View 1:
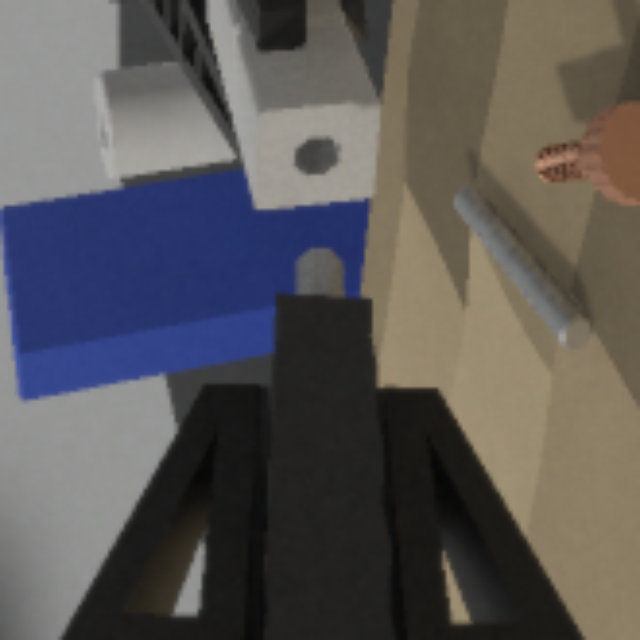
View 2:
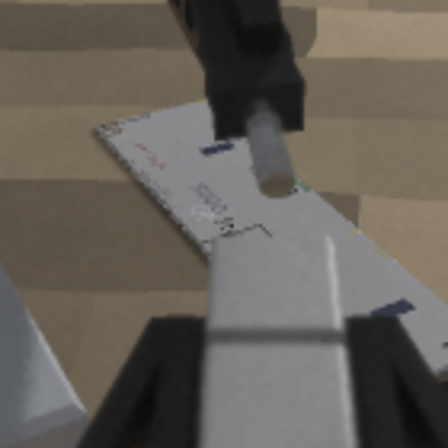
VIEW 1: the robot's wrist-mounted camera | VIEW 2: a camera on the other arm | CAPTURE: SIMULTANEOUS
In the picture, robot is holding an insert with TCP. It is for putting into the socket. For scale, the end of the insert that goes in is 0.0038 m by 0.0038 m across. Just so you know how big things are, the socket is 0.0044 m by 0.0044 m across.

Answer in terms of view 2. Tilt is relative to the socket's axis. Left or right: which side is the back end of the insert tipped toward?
Left
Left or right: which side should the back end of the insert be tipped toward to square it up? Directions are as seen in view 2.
Right
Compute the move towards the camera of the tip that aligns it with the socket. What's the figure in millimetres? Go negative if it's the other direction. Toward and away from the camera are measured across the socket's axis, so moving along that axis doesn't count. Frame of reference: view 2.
-3
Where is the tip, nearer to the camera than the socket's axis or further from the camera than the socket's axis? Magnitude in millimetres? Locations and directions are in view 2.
Nearer, 3 mm
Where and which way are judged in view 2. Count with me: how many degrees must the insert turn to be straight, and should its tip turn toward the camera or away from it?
13.1 degrees, toward the camera.
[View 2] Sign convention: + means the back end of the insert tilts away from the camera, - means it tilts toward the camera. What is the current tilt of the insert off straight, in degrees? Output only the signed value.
-13.1
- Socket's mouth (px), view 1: (317, 156)
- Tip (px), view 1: (319, 267)
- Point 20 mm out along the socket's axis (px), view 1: (372, 323)
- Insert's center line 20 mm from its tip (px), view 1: (321, 441)
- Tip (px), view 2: (277, 185)
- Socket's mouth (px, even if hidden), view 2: (272, 290)
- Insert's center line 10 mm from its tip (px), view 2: (261, 118)
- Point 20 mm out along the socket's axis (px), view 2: (270, 168)
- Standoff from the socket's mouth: 13 mm
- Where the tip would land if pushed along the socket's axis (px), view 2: (280, 265)
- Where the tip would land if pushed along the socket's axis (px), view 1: (289, 164)
